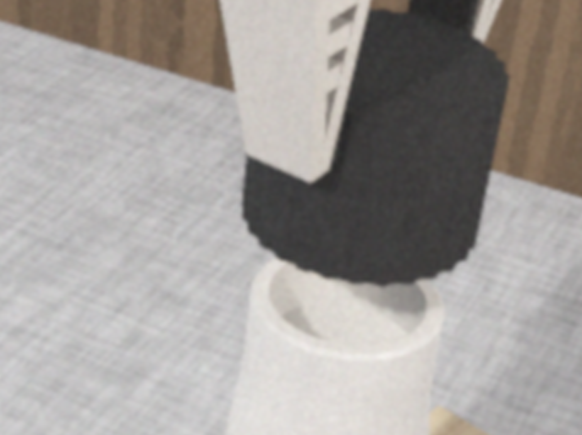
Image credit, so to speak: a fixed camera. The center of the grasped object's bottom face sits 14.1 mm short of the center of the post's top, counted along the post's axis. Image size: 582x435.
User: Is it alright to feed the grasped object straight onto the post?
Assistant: Yes. It's lined up and straight, so guide it straight on.
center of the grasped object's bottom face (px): (359, 217)
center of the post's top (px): (347, 296)
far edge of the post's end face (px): (355, 246)
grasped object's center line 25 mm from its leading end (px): (382, 64)
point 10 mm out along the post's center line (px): (355, 242)
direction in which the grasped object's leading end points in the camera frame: [-0.09, 0.83, 0.56]
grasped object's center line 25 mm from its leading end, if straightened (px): (381, 64)
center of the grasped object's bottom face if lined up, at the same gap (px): (359, 218)
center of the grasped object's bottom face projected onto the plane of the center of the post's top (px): (347, 295)
